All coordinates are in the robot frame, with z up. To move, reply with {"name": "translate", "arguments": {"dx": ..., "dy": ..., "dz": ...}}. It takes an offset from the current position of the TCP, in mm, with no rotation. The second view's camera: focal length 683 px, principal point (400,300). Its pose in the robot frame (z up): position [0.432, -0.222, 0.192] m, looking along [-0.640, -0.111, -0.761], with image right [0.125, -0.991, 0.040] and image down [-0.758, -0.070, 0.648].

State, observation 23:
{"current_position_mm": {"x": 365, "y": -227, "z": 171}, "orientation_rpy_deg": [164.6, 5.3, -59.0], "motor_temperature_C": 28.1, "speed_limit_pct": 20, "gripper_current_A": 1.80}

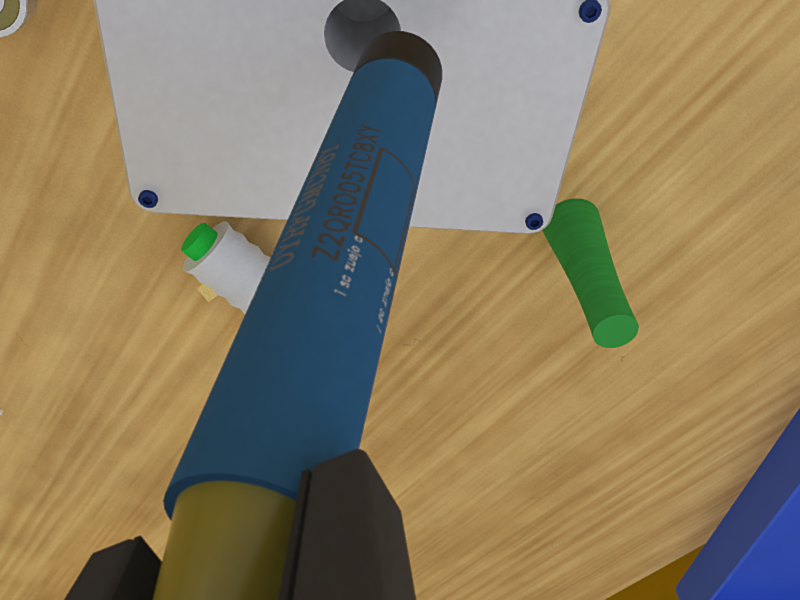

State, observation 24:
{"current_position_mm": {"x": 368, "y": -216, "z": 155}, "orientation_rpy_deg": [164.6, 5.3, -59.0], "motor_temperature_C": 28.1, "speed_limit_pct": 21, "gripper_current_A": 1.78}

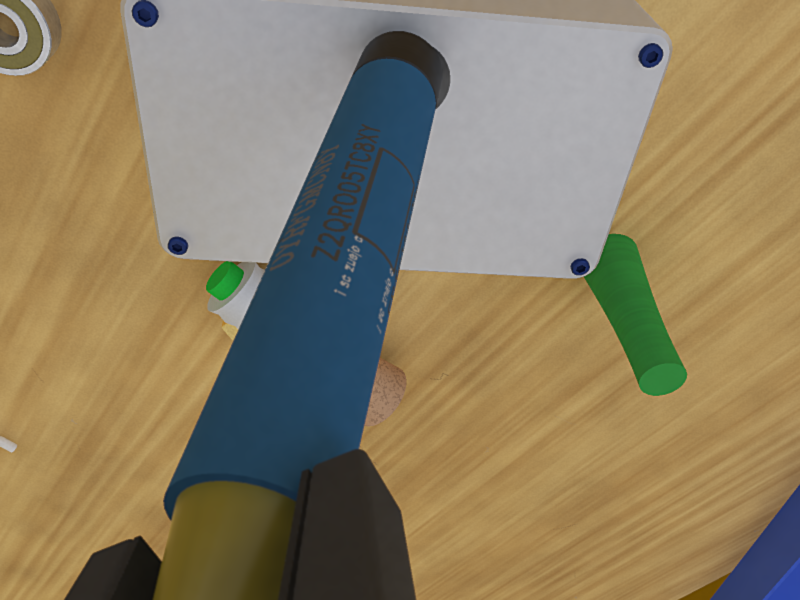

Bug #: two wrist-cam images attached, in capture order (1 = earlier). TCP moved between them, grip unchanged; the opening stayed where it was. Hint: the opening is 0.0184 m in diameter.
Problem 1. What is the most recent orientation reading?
[164.6, 5.3, -59.0]
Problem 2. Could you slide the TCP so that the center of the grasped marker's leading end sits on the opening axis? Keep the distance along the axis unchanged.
{"name": "translate", "arguments": {"dx": -5, "dy": -3, "dz": 0}}
